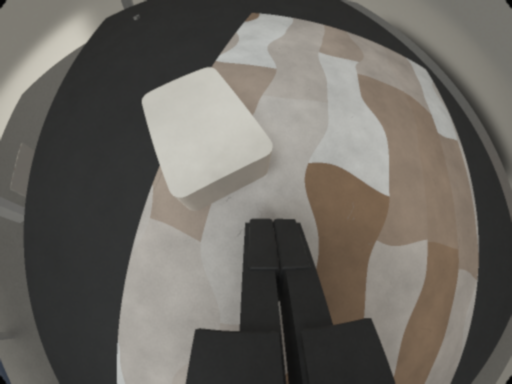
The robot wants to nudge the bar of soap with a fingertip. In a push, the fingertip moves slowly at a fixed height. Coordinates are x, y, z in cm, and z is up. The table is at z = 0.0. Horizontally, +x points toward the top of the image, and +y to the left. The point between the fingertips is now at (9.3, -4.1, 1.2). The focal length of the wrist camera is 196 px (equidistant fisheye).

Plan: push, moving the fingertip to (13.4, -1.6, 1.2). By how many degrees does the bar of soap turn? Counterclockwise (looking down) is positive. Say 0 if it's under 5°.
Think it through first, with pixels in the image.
The push goes from (271, 236) to (223, 160).
In the image, it goes mostly up.
The center of mass is at (199, 128).
The push's line passes through the center of mass.
Pushing up, through the center of mass, slides it with almost no turn.
Answer: 0
